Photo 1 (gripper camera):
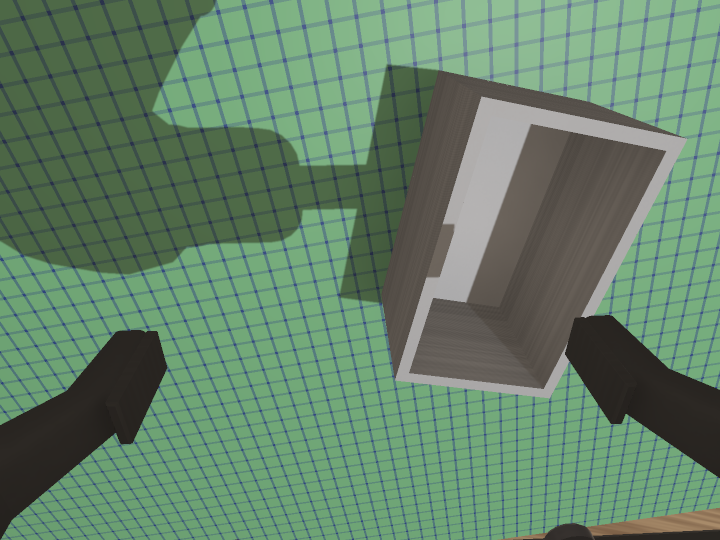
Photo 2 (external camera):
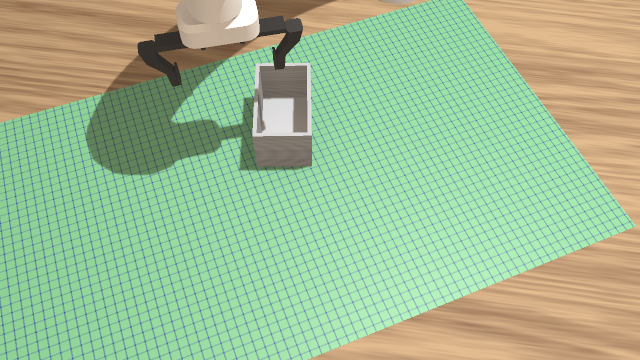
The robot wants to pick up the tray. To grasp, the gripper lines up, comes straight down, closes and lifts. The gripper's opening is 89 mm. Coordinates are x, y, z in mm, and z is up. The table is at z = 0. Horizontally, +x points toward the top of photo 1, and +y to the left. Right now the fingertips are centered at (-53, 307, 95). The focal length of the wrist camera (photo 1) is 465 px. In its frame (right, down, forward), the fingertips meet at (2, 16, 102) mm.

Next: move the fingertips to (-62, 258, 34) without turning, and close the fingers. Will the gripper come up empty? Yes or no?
No

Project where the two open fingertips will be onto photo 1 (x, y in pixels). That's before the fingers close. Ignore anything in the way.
(371, 249) and (625, 243)
